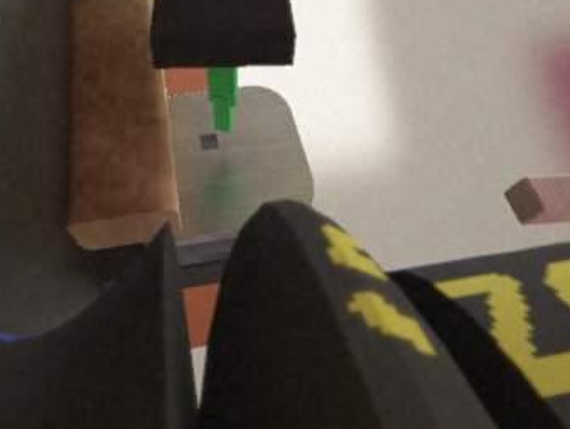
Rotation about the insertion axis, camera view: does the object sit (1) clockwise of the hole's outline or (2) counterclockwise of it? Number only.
1
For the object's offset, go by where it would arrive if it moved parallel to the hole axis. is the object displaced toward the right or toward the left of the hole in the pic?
toward the right
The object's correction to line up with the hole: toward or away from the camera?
Away
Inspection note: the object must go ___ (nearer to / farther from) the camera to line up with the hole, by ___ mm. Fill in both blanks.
Farther from, 1.5 mm
